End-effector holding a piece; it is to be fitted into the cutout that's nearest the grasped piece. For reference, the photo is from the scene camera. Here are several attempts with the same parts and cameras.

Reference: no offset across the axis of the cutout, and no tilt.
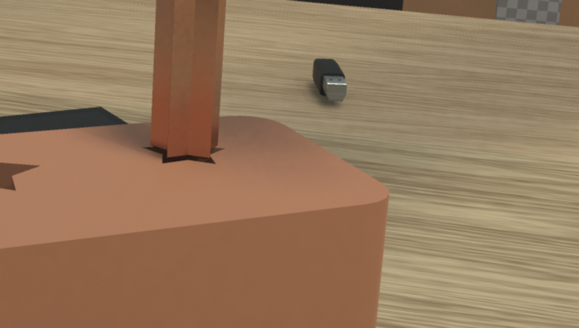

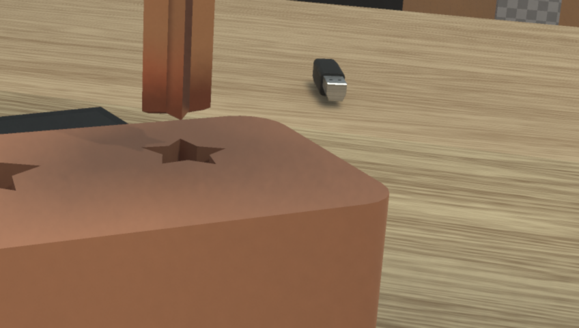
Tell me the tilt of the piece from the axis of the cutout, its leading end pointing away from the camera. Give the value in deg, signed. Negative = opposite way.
7
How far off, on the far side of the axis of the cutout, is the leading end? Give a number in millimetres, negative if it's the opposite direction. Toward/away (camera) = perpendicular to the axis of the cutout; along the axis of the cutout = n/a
-1.5
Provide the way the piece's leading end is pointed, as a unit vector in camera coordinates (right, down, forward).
[-0.06, 0.90, 0.43]

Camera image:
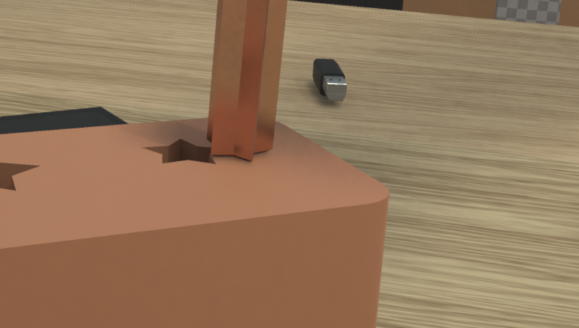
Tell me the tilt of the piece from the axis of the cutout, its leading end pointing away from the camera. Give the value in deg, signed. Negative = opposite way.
4
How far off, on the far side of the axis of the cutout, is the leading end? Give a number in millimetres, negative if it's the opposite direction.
1.3
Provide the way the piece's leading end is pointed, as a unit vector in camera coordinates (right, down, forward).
[-0.10, 0.92, 0.37]

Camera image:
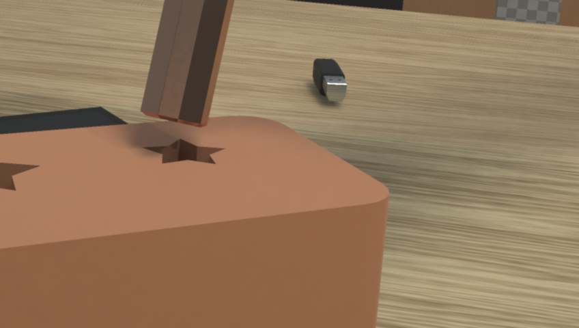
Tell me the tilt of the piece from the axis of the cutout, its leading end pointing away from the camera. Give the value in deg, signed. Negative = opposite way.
-17
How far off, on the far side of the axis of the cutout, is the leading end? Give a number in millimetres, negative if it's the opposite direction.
-1.3
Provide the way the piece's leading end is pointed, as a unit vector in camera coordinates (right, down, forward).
[-0.22, 0.98, 0.01]

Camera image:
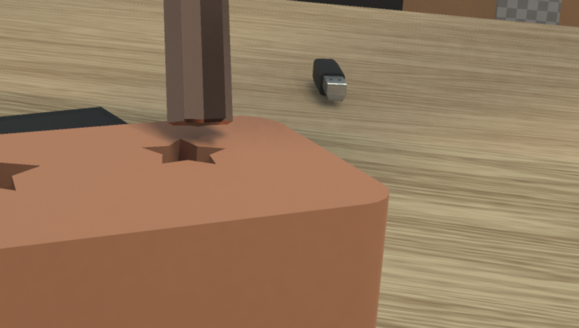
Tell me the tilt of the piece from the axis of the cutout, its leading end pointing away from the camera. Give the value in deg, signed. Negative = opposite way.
-22
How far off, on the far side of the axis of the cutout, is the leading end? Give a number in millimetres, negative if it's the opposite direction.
10.1
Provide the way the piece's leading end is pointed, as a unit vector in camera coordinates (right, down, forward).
[0.04, 1.00, -0.06]

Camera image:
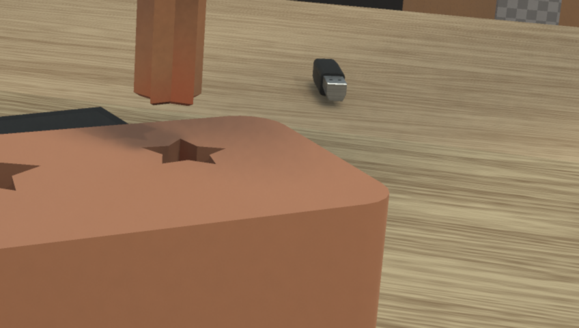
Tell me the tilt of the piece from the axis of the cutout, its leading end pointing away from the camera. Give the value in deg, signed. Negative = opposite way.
0
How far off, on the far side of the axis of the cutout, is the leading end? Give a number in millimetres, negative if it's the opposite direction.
4.1
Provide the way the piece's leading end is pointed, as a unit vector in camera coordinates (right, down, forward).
[-0.07, 0.95, 0.31]

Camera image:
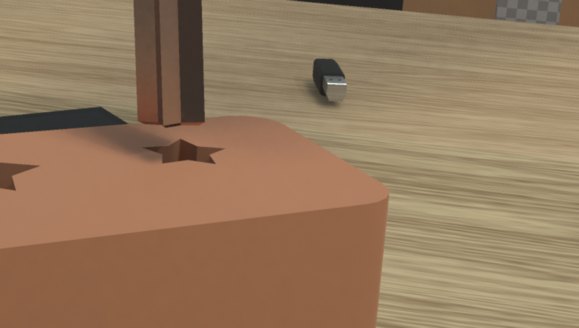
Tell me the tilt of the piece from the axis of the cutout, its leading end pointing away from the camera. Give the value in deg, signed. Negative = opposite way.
-8
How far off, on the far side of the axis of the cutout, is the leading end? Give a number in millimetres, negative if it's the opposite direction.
-4.0
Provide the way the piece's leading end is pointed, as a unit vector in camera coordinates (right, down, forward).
[0.01, 0.98, 0.18]
